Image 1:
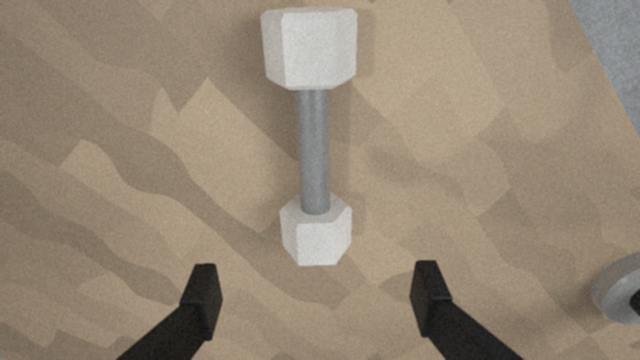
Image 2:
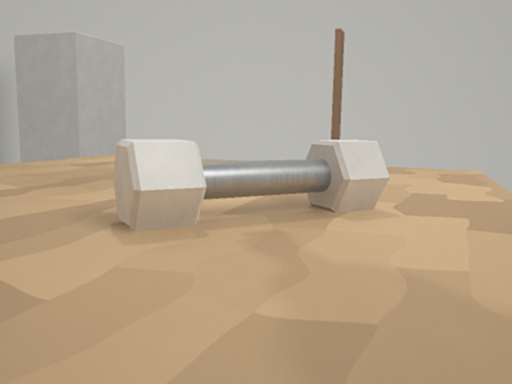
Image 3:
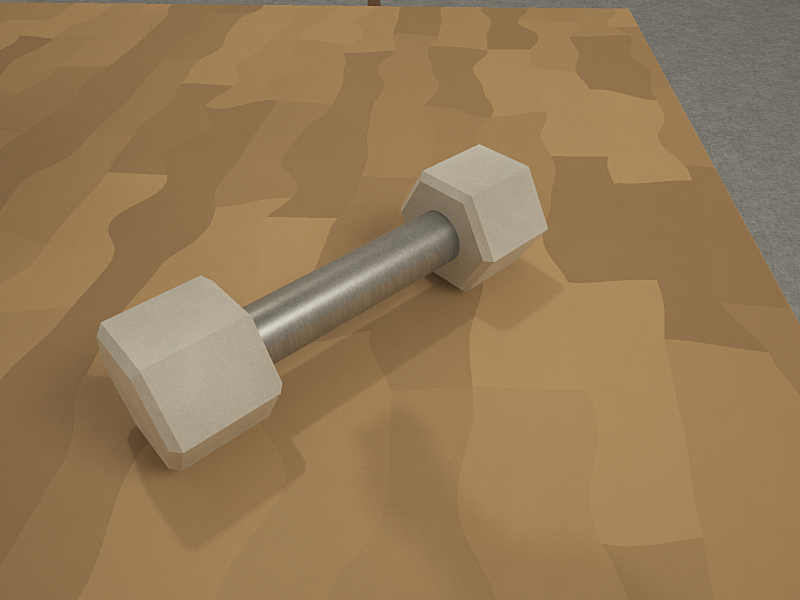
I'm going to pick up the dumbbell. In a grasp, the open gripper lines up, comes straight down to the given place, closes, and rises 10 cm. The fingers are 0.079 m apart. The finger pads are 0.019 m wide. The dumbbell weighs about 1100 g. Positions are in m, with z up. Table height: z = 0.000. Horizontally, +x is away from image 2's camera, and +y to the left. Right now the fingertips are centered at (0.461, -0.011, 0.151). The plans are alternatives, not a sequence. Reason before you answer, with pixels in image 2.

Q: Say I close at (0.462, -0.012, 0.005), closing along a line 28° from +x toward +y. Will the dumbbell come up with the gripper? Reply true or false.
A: Open fingertips: (236, 198) and (292, 217)
Their height above the table: 0.005 m
Way in: clear.
The fingers overlap it by 0.032 m from their tips.
Width at the pads: 0.023 m
Once gripped, the pads press on it about 5° from head-on.
Weight: about 1100 g
Center of mass: (260, 178), 0.001 m horizontally from the middle of where it's gripped
The pads can hold that.
Answer: true

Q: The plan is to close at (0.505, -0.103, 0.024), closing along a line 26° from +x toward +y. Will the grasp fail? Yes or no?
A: Open fingertips: (348, 170) and (419, 181)
Their height above the table: 0.024 m
Way in: clear.
The fingers overlap it by 0.015 m from their tips.
They only catch its edge, so the first finger pushes it aside.
Answer: Yes
